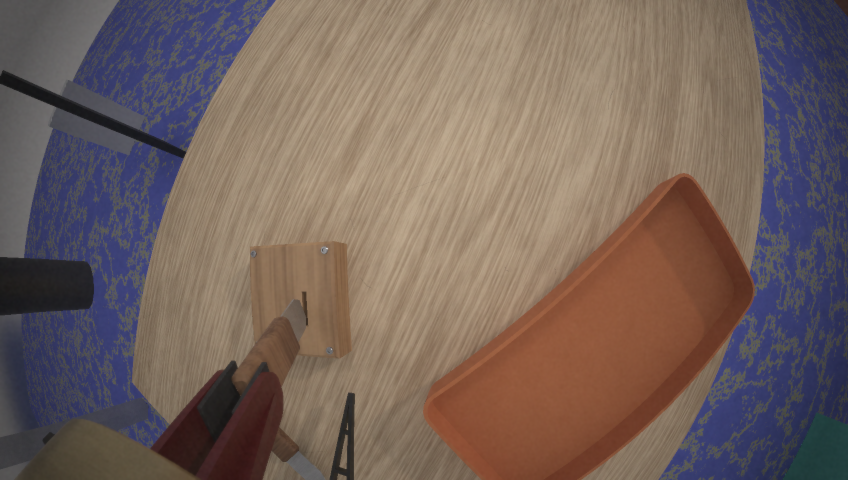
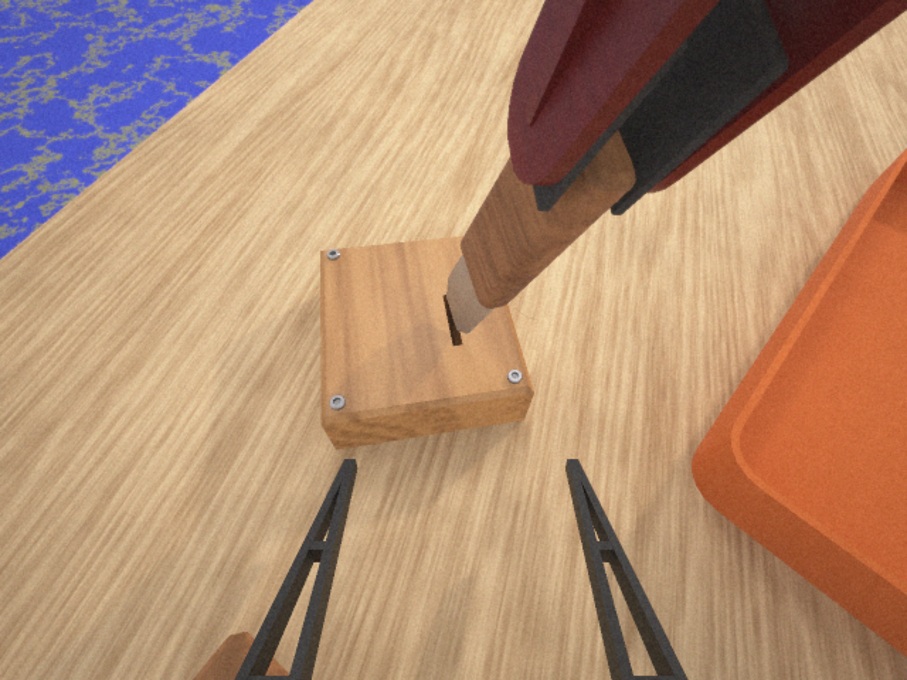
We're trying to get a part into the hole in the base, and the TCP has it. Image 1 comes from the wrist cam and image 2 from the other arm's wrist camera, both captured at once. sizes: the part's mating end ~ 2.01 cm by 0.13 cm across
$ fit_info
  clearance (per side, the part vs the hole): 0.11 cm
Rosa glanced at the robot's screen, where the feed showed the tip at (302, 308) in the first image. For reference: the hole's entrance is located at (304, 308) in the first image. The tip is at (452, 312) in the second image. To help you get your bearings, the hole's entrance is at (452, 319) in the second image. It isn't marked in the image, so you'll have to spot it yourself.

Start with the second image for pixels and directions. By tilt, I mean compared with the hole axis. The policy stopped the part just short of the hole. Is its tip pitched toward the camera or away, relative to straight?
Its tip is pitched away from the camera.

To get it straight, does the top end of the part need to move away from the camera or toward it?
Away
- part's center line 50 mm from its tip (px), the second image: (507, 241)
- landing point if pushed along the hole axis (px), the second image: (452, 318)
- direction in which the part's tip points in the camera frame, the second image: [-0.29, 0.28, 0.92]
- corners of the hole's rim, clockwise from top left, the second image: (442, 295), (451, 294), (462, 344), (452, 346)
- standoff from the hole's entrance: 3 mm
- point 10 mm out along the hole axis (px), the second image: (452, 301)

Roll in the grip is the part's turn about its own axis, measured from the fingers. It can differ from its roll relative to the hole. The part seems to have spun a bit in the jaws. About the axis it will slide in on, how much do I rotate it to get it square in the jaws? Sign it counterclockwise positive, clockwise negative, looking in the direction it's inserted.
-10°

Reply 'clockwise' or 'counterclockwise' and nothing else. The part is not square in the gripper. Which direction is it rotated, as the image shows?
counterclockwise
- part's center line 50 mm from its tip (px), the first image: (277, 350)

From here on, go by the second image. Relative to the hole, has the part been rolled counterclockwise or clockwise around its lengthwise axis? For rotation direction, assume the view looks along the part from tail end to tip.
counterclockwise

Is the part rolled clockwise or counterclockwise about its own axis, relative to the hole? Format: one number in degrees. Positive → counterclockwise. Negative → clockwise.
10
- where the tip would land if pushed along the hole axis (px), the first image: (304, 308)
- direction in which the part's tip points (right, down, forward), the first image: [-0.08, -0.22, 0.97]

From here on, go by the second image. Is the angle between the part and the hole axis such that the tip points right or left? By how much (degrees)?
left, 15 deg

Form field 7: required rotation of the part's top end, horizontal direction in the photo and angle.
Left, 15°
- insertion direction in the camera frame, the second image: [-0.03, 0.55, 0.83]

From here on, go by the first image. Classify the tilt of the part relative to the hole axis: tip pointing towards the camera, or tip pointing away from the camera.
away

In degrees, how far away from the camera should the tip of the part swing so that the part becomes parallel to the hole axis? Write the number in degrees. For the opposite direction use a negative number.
-8

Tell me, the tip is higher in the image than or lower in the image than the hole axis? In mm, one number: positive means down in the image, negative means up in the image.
0
